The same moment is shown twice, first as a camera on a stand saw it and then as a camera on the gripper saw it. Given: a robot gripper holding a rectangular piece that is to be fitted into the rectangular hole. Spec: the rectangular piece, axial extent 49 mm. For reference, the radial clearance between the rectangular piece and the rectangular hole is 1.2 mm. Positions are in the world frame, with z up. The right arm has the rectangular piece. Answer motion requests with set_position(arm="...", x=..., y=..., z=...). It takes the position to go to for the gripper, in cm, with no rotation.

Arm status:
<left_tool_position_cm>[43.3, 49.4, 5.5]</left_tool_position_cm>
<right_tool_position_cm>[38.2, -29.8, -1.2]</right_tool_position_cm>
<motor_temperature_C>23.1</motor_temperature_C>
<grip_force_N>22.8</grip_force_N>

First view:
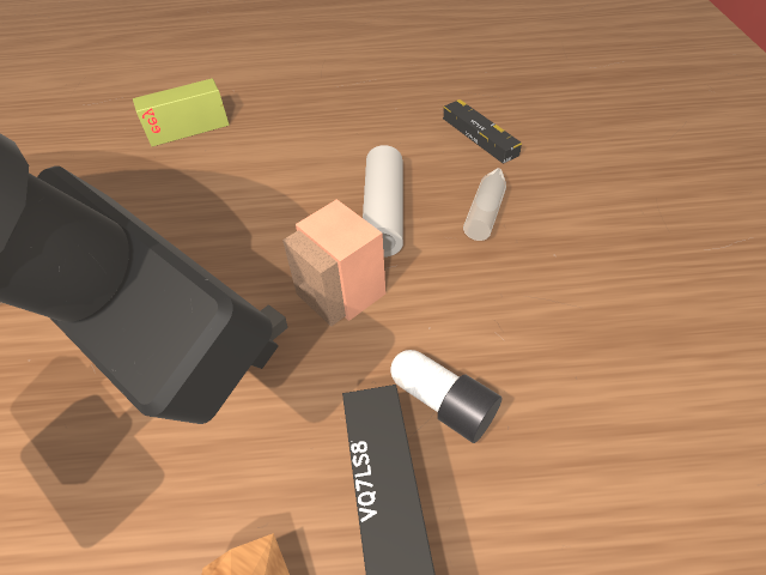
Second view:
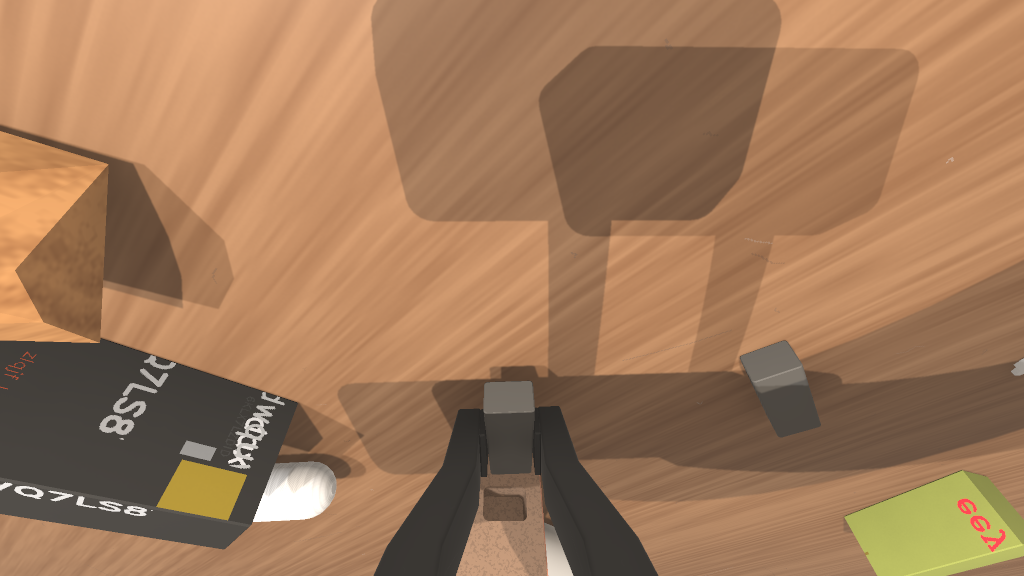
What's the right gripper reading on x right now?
38.2
